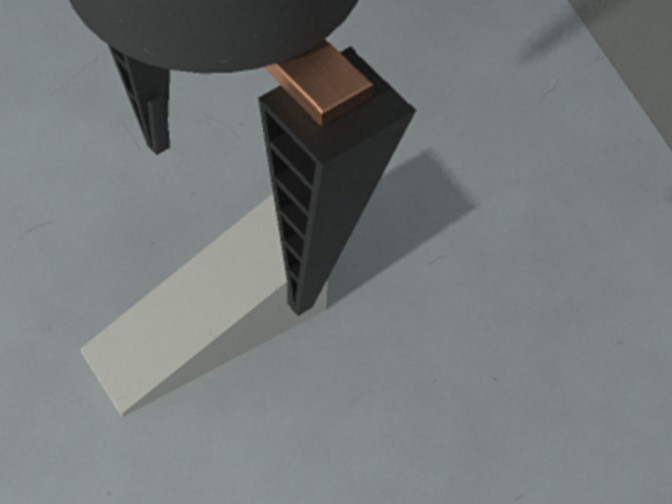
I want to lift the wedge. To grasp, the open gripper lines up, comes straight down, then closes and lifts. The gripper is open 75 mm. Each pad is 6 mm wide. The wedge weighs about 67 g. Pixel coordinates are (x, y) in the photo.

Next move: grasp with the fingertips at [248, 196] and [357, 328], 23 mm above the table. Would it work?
Yes.
